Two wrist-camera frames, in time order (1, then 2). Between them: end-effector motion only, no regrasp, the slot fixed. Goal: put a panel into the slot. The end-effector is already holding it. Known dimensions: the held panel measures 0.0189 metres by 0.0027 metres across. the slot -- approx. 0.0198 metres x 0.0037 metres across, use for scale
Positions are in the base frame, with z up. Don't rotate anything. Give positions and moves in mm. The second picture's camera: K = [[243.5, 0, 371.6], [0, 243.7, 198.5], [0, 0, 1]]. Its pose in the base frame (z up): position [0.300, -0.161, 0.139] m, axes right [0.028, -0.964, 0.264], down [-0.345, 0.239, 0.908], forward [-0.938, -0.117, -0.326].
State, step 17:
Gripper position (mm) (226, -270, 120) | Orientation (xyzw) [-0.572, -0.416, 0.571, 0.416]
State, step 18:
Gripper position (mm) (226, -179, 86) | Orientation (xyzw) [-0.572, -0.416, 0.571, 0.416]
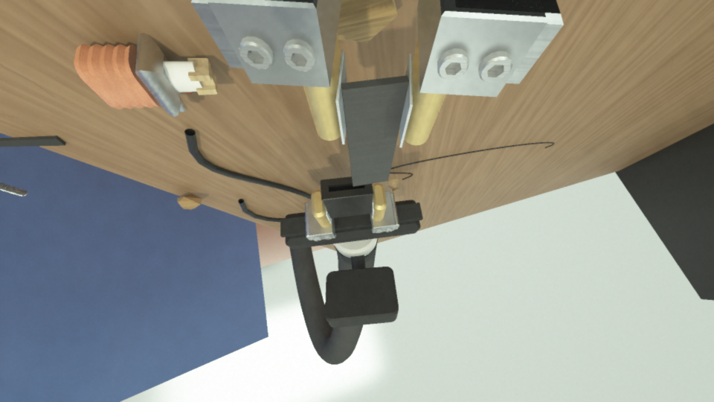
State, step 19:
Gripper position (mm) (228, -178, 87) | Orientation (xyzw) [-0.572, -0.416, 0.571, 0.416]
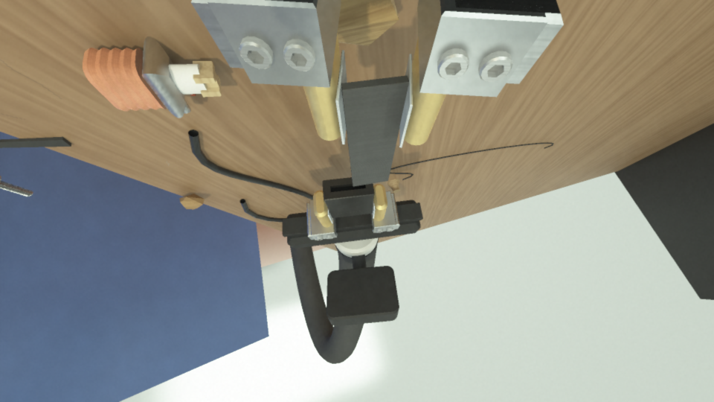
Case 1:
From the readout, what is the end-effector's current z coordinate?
87 mm
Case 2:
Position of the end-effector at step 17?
(226, -270, 120)
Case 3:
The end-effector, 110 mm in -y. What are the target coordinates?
(228, -288, 87)
